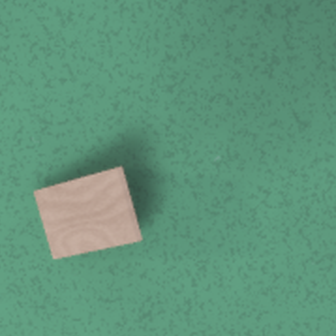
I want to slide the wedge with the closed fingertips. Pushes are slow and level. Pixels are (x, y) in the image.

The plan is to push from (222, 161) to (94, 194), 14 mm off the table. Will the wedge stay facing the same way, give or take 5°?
No.
